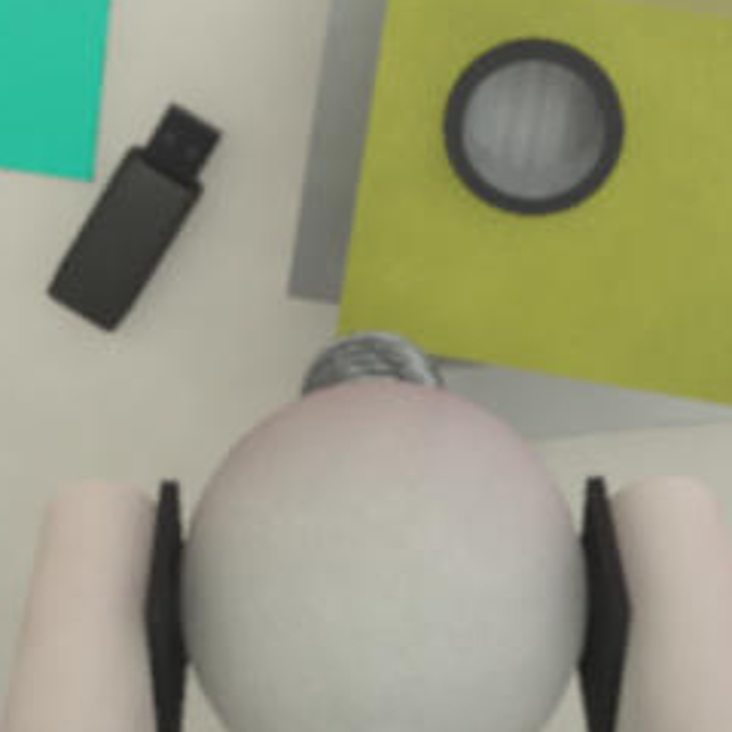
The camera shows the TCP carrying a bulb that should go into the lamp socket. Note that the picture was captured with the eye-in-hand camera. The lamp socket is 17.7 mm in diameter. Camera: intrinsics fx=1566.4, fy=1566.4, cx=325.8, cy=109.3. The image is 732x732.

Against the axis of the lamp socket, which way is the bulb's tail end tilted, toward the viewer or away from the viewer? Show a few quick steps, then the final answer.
If it were straight, the bulb would be seen about 23° from end-on
It's seen about 27° from end-on
Its tail end leans 27 - 23 = 4° away from the viewer, so its leading end points toward the viewer
Answer: away
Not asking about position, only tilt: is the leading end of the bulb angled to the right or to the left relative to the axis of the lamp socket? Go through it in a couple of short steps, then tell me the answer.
Leading end at (371, 392)
50 mm back along its center line: (386, 661)
If it were straight, that would be at (331, 620)
The difference has a component of 56.3 px to the right
At about 11.71 px/mm, that's 56.3 / 11.71 = 4.8 mm
Its tail end leans asin(4.8 / 50) = 6° that way, so its leading end points to the left
Answer: left
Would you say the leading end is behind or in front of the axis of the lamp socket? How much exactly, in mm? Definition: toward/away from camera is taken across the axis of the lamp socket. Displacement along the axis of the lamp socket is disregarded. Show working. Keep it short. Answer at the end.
Leading end at (371, 392), lamp socket at (533, 130)
Gap along the axis ≈ 23.1 mm
Pushed straight in, it lands at (384, 323)
Its miss has a component of 202.4 px away from the viewer
Scale that way ≈ 7.49 px/mm
Offset = 202.4 / 7.49 = 27.0 mm
Answer: behind, 27.0 mm
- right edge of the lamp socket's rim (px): (604, 134)
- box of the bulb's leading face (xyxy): [305, 332, 438, 451]
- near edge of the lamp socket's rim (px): (538, 61)
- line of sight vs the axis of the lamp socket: 13 deg
